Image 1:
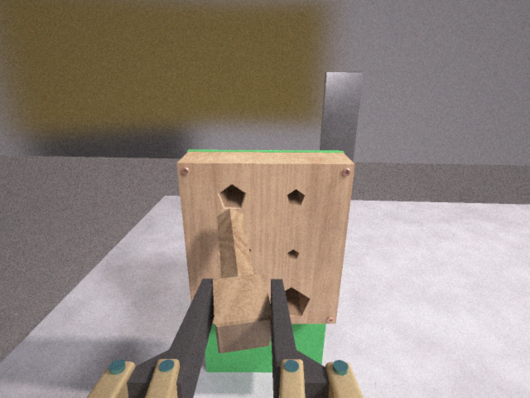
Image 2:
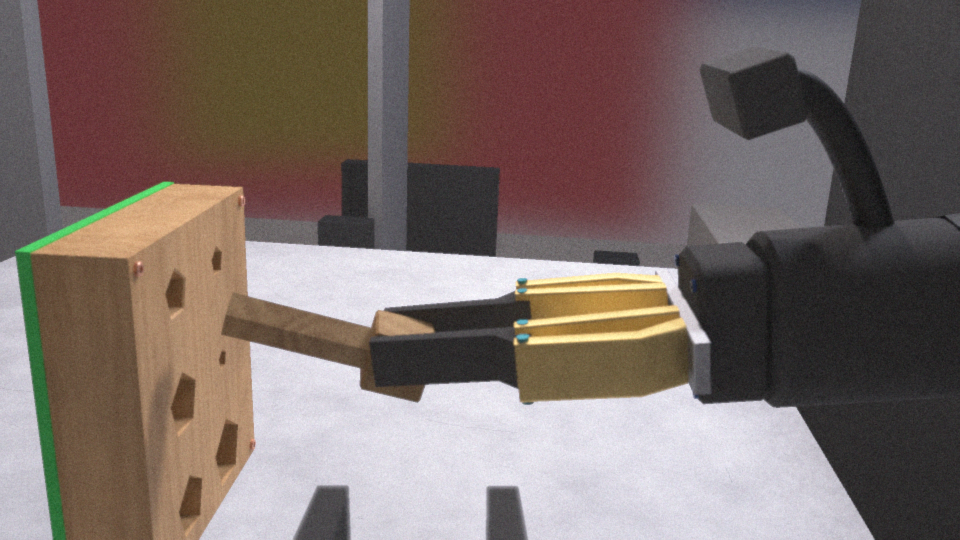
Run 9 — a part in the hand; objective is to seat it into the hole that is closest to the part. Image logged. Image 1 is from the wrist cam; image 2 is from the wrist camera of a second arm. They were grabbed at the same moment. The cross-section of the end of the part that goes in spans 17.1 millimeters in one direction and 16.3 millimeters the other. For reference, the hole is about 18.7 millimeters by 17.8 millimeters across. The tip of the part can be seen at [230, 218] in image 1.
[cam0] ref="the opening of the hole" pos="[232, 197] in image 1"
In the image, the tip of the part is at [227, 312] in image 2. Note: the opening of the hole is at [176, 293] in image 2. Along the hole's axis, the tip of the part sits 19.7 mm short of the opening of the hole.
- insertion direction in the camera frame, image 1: [0.00, -0.37, 0.93]
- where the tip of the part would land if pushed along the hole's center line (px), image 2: [178, 310]
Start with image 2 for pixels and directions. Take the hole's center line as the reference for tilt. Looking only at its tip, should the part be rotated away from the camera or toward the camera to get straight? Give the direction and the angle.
Away from the camera, 15.0°
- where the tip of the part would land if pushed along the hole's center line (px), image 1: [233, 206]
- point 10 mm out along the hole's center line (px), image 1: [230, 203]
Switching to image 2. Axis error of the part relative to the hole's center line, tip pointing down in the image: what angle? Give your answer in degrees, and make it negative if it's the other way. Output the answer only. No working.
-11.5
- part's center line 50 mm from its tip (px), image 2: [351, 343]
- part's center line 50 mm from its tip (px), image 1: [237, 279]
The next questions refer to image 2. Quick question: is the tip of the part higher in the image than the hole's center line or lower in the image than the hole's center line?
lower
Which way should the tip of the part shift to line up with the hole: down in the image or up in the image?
up
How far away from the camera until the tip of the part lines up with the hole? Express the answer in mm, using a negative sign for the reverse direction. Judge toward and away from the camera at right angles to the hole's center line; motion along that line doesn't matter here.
-3
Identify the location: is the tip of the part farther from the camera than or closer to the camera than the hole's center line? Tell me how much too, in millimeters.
farther, 3 mm
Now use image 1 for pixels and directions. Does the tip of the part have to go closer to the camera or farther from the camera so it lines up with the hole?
closer
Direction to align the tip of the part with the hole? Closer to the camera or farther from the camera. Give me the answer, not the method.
closer
